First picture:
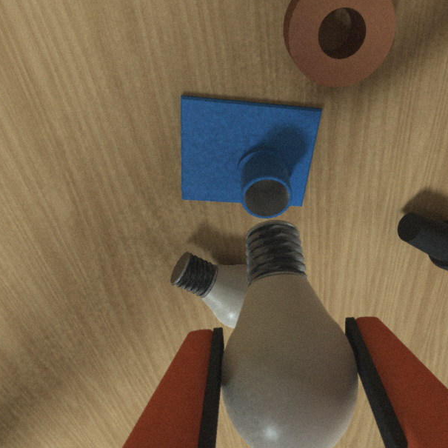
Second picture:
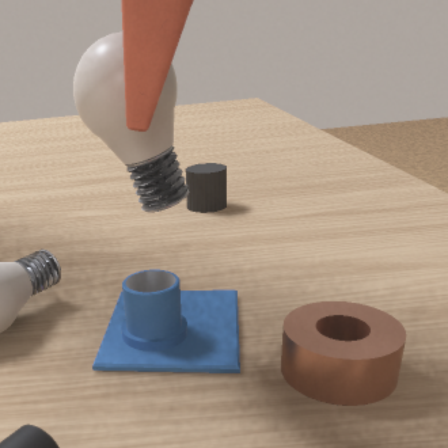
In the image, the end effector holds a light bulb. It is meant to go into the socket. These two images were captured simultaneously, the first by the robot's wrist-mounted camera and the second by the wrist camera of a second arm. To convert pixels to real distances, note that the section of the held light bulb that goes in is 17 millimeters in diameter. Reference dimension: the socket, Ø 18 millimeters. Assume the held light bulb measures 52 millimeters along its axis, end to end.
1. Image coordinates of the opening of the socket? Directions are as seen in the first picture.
[266, 198]
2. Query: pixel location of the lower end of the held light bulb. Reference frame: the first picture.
[272, 234]
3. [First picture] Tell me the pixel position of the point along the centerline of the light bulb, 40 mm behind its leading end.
[290, 390]
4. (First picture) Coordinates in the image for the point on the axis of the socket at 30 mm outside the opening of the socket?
[272, 254]
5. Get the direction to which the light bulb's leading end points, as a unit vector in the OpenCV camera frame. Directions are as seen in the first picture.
[-0.09, -0.71, 0.70]
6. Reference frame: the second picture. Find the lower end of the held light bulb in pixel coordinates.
[166, 201]
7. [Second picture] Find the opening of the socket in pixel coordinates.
[150, 281]
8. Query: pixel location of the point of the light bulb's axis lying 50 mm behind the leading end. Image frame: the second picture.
[107, 42]
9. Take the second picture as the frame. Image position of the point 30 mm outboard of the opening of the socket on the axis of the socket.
[144, 198]
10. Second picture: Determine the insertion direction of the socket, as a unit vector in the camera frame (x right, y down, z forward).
[0.09, 0.87, 0.48]
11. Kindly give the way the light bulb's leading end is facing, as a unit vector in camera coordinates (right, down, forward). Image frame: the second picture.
[0.36, 0.80, 0.47]
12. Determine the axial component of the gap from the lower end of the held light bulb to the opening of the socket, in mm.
28.6 mm
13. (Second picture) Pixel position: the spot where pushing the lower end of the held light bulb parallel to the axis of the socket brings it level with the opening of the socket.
[170, 279]
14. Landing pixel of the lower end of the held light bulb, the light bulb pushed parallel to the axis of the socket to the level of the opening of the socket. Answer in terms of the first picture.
[266, 183]
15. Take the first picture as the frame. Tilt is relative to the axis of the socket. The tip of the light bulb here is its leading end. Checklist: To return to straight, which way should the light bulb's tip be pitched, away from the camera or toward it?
The tip should be pitched 16° away from the camera.
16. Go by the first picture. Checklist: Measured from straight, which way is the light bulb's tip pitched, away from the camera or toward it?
The tip is pitched 16° toward the camera.
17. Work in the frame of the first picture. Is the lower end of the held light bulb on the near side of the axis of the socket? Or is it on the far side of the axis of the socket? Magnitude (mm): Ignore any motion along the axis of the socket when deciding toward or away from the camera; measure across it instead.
near side, 7.0 mm
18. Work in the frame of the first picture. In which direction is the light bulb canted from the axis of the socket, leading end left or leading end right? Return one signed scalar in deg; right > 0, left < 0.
0
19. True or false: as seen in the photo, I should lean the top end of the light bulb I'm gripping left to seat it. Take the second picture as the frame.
False
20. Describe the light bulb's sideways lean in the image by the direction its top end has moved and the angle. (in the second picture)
Left, 16°
